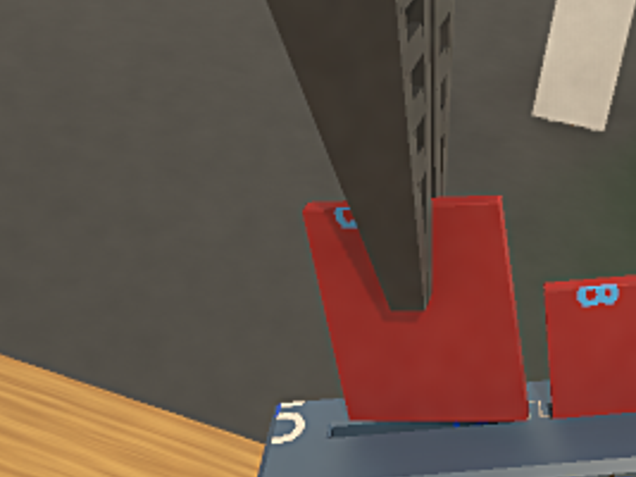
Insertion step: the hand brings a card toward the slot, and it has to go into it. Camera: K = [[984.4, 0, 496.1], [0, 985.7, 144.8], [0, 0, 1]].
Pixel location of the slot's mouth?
(422, 421)
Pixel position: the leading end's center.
(438, 416)
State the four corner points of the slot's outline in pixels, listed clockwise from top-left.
(331, 423), (513, 408), (514, 420), (329, 436)
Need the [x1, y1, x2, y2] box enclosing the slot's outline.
[329, 408, 514, 436]
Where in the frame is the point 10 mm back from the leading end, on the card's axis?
(427, 354)
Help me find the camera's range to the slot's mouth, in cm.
13.5 cm
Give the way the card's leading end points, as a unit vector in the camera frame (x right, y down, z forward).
[0.12, 0.91, 0.41]
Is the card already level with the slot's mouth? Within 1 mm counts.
yes
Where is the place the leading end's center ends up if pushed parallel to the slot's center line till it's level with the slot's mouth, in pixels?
(439, 420)
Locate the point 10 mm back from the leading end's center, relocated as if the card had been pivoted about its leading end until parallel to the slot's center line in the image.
(430, 354)
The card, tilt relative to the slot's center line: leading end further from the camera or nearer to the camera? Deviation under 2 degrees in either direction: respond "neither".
neither
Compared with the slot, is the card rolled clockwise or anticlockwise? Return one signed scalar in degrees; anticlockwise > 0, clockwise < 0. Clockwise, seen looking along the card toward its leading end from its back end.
-11
